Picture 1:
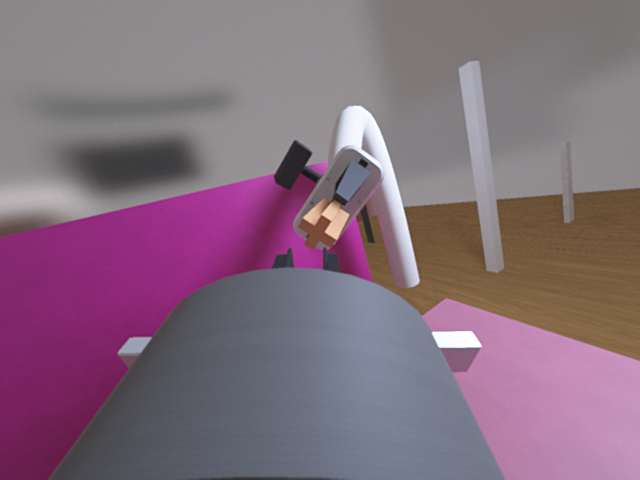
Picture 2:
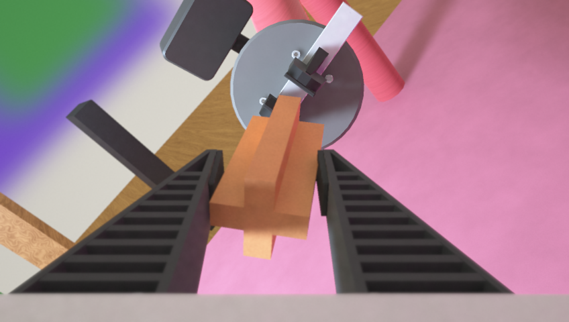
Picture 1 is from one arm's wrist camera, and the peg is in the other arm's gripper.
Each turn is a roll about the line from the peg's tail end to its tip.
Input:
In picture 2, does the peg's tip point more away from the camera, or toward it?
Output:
Away

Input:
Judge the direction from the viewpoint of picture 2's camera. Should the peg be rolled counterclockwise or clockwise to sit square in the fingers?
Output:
Counterclockwise

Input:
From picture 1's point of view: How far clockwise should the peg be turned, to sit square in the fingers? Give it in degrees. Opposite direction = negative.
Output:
3

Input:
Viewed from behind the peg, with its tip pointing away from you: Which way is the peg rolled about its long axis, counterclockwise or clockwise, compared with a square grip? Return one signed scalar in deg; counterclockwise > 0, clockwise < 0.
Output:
-3
